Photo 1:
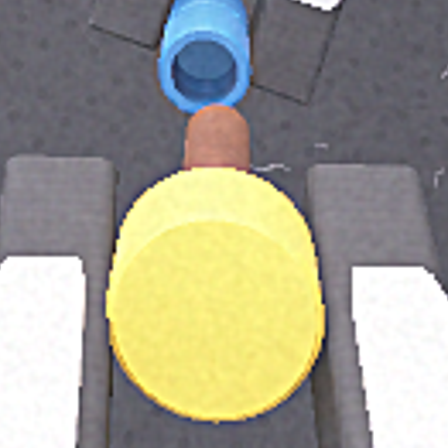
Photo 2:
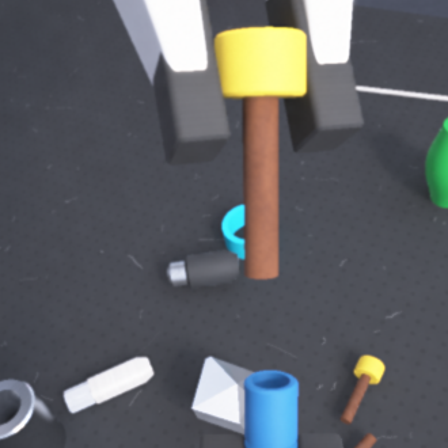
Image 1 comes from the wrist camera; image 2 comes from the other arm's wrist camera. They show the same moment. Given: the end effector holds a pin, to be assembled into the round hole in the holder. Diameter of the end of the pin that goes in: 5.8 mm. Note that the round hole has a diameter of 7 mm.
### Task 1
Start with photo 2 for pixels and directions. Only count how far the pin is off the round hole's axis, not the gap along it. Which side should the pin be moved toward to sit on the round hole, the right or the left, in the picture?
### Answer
right
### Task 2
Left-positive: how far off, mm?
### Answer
1.6 mm
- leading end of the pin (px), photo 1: [217, 135]
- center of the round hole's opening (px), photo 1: [204, 72]
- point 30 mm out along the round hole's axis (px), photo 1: [198, 168]
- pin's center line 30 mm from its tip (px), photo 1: [215, 267]
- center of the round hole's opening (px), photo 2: [270, 380]
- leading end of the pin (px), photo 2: [261, 274]
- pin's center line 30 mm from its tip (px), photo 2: [260, 91]
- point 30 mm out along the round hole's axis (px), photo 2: [270, 213]
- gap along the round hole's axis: 19.5 mm
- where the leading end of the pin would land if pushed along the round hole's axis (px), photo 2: [261, 380]
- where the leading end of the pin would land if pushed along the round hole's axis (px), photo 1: [219, 77]
